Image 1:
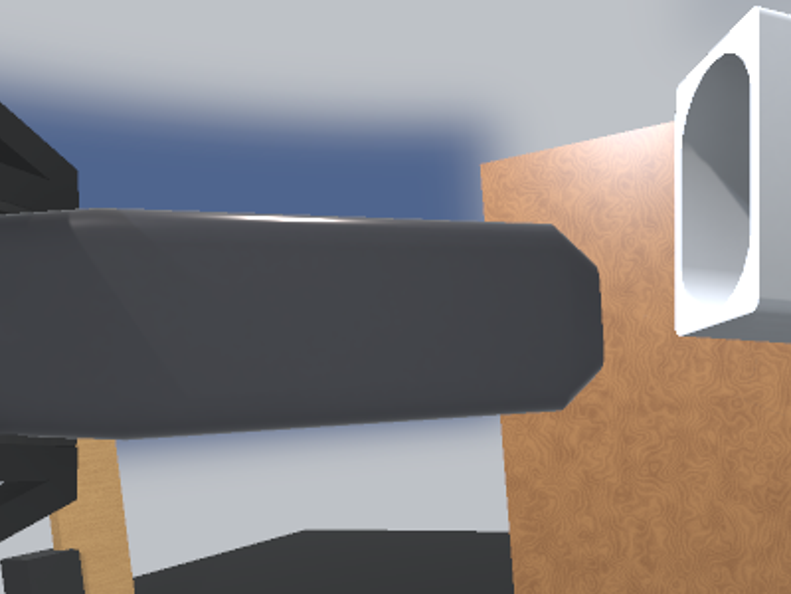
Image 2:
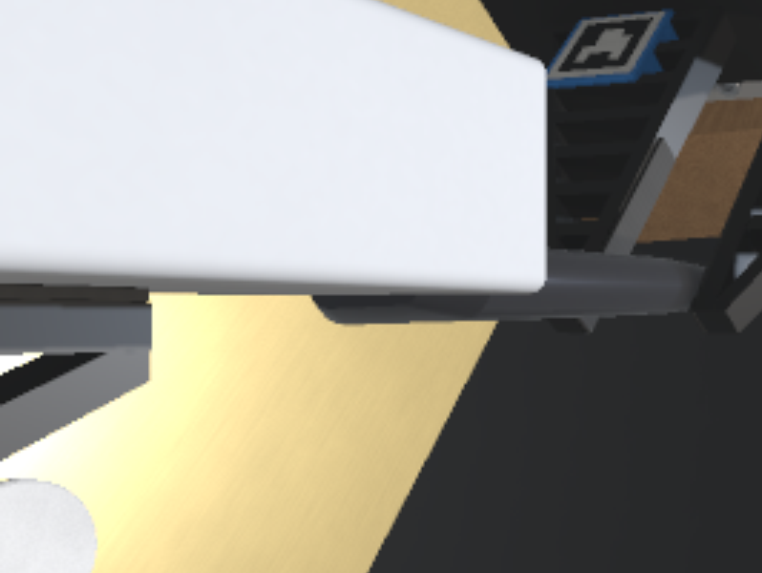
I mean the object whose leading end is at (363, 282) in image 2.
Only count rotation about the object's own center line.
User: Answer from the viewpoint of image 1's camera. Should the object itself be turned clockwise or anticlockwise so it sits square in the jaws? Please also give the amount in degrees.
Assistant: 2° anticlockwise
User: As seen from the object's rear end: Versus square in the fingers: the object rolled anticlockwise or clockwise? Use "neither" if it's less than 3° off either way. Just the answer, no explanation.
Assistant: neither
